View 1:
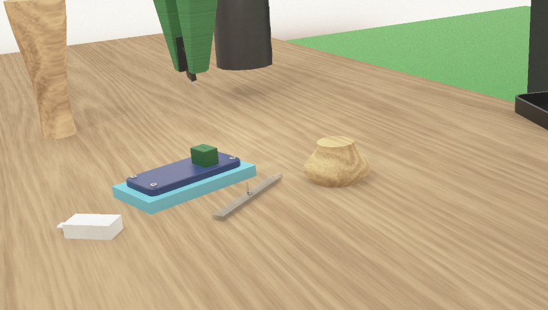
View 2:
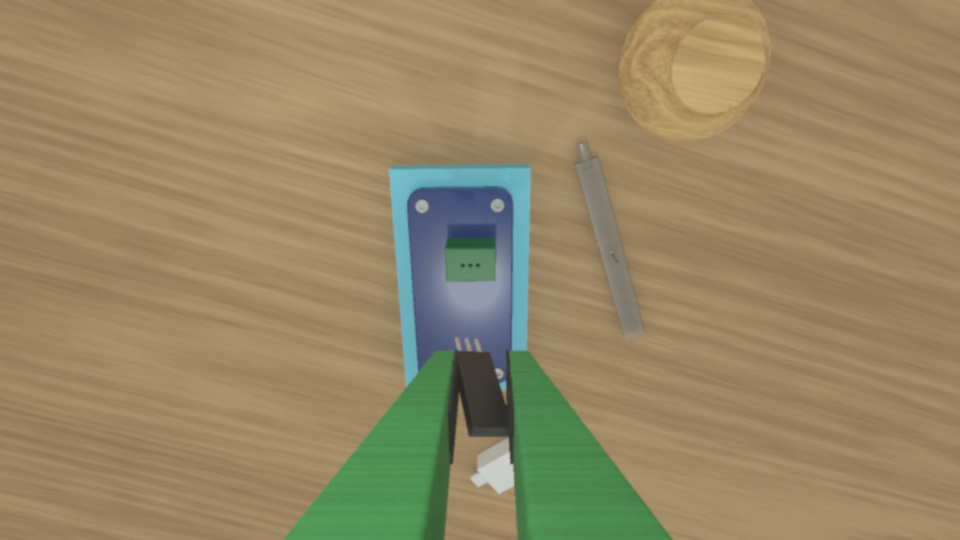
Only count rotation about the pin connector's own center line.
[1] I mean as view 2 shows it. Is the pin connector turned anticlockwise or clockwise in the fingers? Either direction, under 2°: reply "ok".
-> clockwise
